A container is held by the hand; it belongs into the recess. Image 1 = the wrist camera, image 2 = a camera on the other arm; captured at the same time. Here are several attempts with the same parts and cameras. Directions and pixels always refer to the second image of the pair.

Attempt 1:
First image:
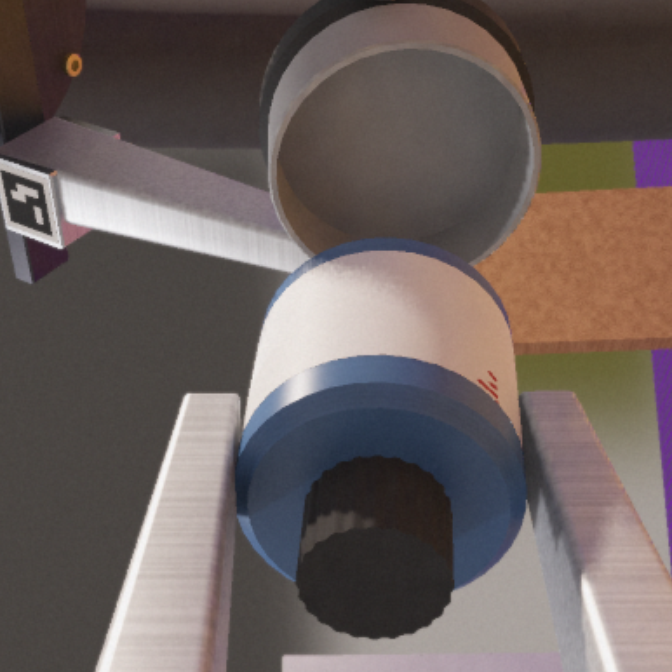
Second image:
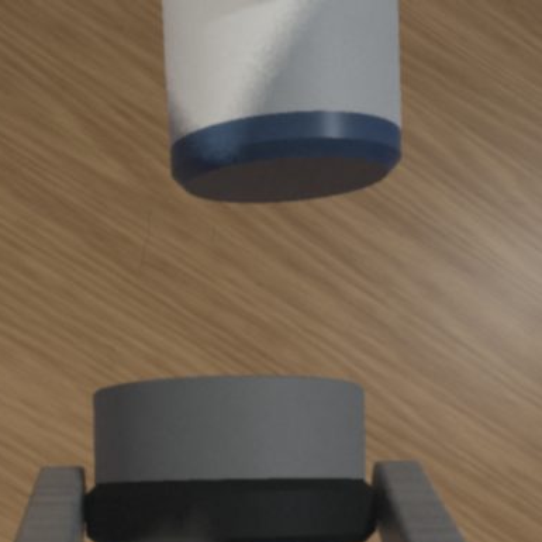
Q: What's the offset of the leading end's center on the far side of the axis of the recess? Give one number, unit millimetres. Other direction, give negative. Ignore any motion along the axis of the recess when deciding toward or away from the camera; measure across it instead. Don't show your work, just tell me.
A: -4.3
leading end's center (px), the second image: x=285, y=182
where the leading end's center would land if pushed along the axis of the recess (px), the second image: x=288, y=387
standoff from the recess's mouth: 31.3 mm

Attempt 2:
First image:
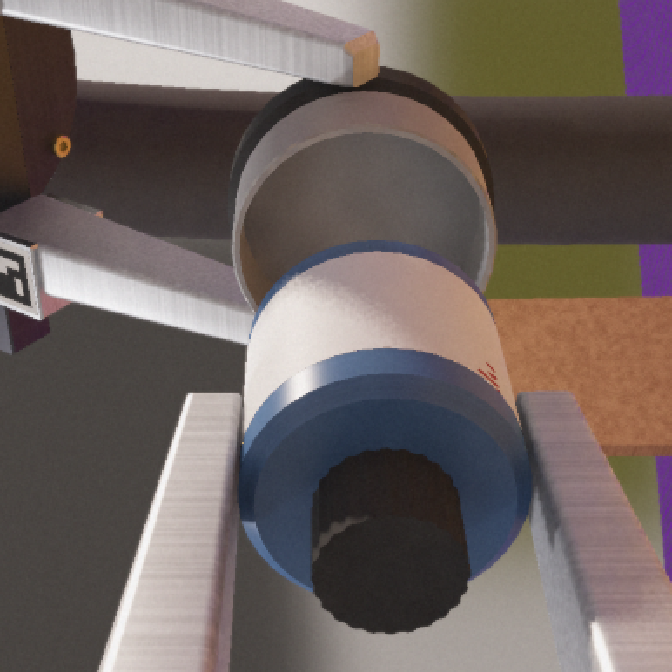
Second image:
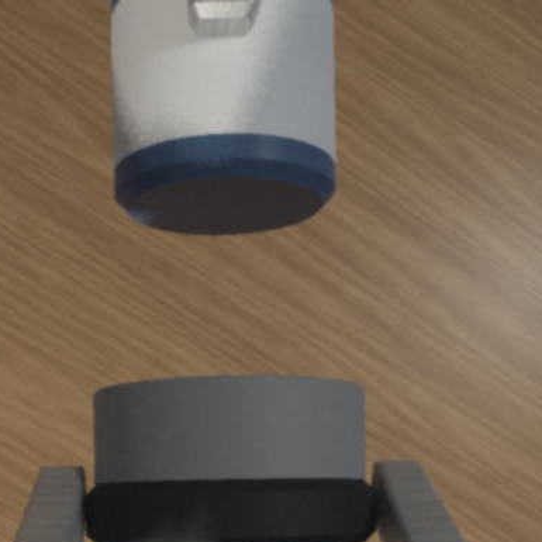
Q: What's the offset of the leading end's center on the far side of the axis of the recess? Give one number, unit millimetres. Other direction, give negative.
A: 0.0
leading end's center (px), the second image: x=224, y=209
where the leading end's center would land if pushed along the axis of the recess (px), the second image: x=227, y=392
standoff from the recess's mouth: 28.9 mm

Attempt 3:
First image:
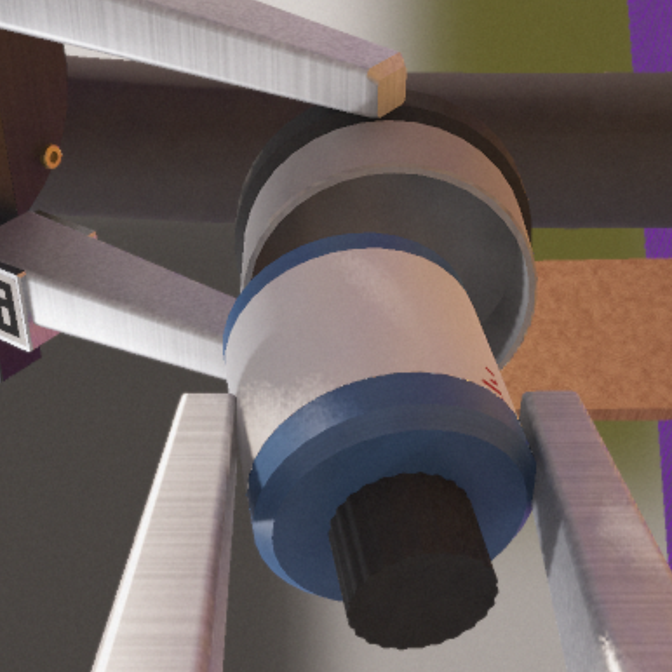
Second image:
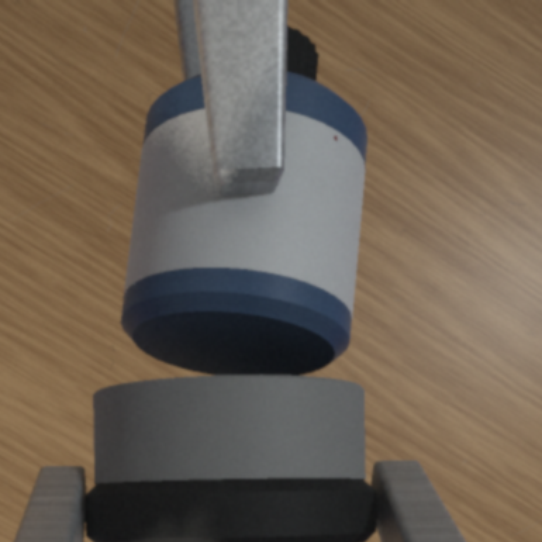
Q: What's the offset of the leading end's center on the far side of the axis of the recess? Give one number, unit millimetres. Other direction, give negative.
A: -6.3
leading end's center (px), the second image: x=232, y=348
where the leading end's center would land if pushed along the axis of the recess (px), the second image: x=233, y=387
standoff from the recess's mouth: 5.9 mm

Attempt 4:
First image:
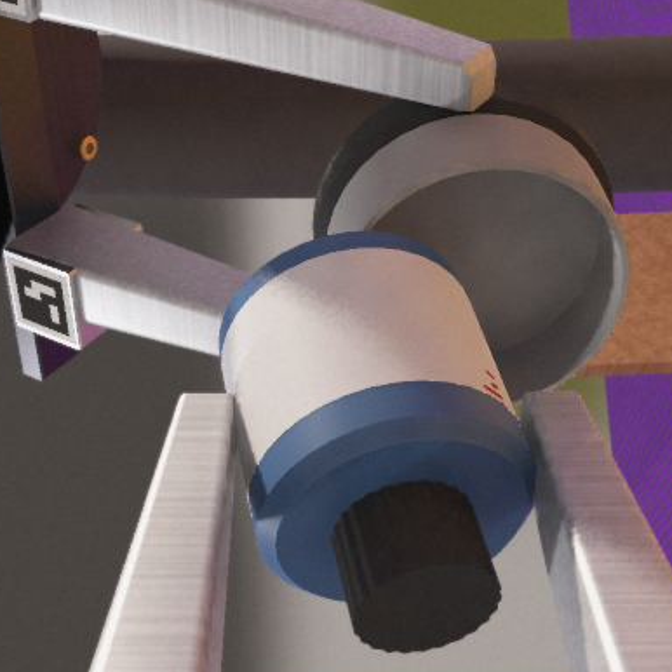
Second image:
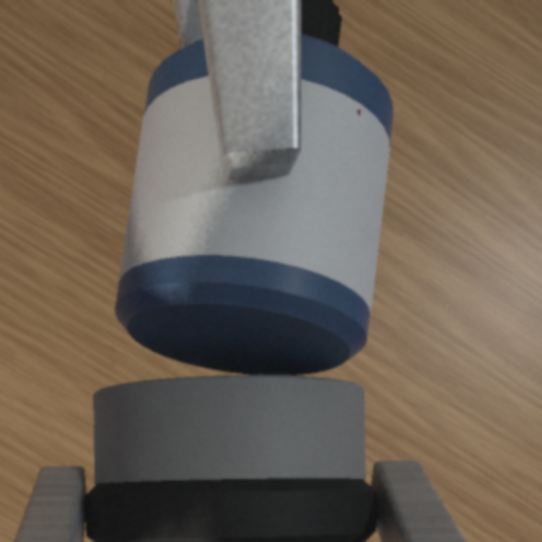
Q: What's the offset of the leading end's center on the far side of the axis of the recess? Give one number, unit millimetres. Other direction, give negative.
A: -20.3
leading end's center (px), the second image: x=237, y=343
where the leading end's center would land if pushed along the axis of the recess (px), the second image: x=238, y=375
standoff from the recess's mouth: 4.4 mm

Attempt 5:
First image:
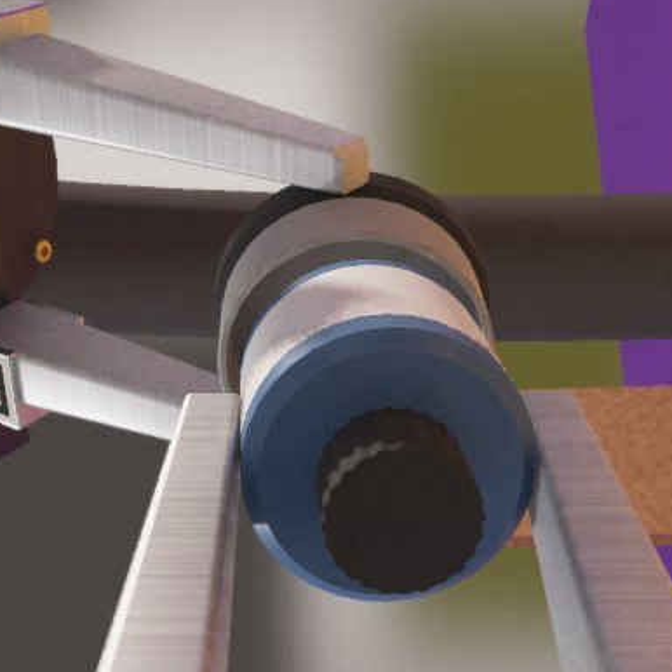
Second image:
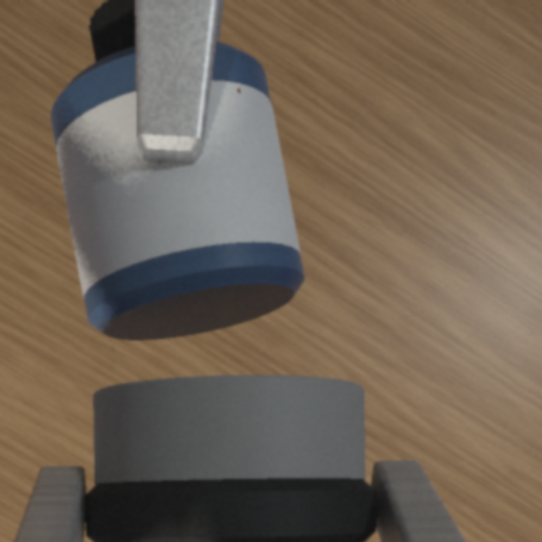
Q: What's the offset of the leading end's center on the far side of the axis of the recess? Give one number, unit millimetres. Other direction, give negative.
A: 0.0
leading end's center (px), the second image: x=198, y=314
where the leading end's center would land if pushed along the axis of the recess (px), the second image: x=199, y=392
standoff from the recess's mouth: 12.4 mm
